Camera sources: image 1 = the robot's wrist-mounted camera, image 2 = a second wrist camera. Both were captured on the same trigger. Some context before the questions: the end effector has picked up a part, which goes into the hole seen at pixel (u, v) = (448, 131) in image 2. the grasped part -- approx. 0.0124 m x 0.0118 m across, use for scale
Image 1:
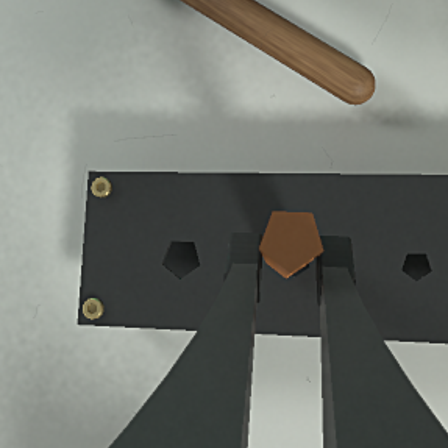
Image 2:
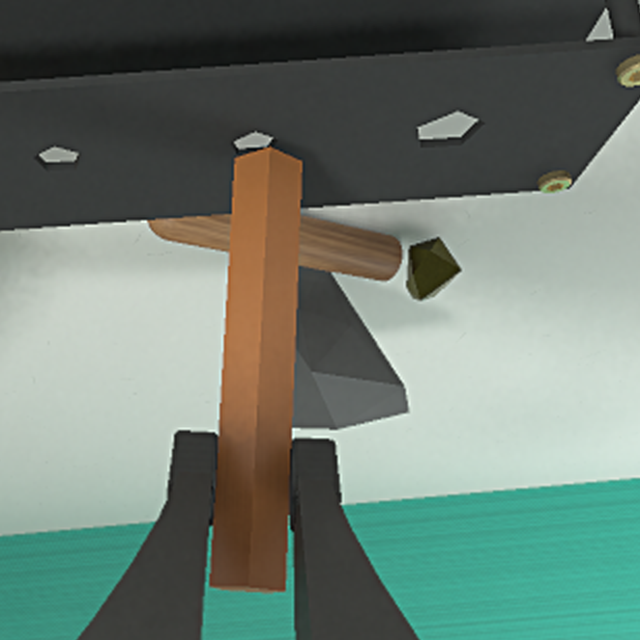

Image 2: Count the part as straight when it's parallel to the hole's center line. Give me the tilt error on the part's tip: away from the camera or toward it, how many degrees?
Away from the camera, 2°
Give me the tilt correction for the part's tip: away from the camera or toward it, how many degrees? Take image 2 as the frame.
Toward the camera, 2°
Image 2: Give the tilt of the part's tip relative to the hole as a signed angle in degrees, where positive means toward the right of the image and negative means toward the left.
+8°
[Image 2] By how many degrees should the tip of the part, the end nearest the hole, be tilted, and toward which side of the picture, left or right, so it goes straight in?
8° to the left
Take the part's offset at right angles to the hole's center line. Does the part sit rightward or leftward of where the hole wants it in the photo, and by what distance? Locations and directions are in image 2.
Leftward, 33.6 mm
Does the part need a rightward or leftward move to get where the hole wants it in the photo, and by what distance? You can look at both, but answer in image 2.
Rightward, 33.6 mm
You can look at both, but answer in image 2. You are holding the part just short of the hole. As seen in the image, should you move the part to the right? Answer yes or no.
Yes
